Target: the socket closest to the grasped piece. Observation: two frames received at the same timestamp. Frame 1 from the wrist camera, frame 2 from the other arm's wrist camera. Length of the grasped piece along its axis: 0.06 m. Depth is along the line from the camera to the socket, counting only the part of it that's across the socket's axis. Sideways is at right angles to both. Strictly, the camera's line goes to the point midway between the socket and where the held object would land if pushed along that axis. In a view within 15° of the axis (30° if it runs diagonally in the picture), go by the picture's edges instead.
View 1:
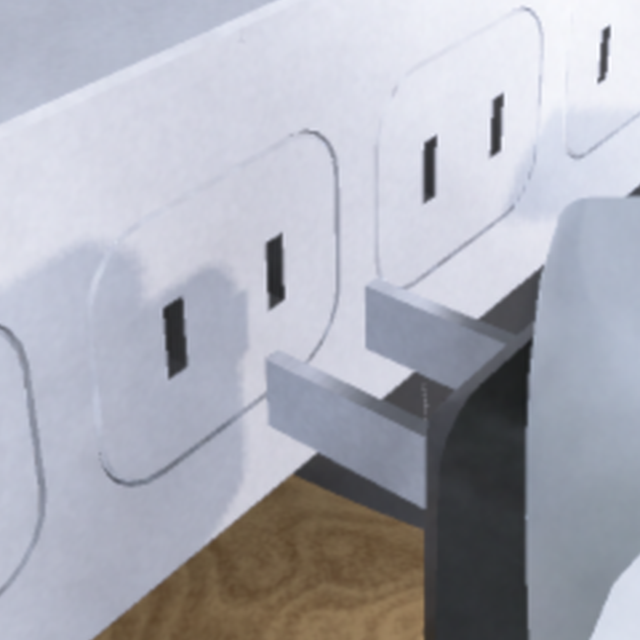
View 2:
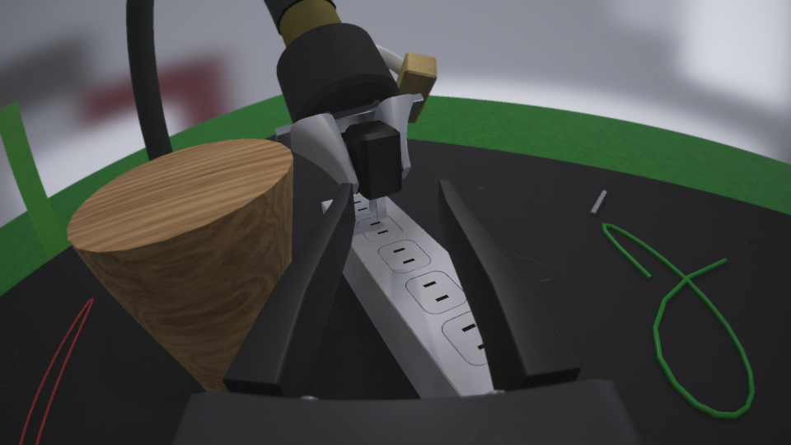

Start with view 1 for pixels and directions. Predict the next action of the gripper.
It's lined up and straight, so guide it straight in.
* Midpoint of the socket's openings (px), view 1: (227, 303)
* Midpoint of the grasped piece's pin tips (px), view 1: (320, 347)
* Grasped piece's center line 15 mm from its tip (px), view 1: (480, 422)
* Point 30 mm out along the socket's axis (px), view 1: (538, 452)
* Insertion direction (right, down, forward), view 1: [-0.73, -0.25, 0.63]
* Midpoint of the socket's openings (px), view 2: (379, 227)
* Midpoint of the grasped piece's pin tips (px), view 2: (378, 214)
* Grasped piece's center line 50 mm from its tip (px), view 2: (372, 142)
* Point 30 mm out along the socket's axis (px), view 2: (375, 187)
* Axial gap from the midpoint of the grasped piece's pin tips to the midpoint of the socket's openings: 10.2 mm
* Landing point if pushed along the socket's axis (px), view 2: (379, 227)
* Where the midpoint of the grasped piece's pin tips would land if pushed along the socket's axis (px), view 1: (227, 303)
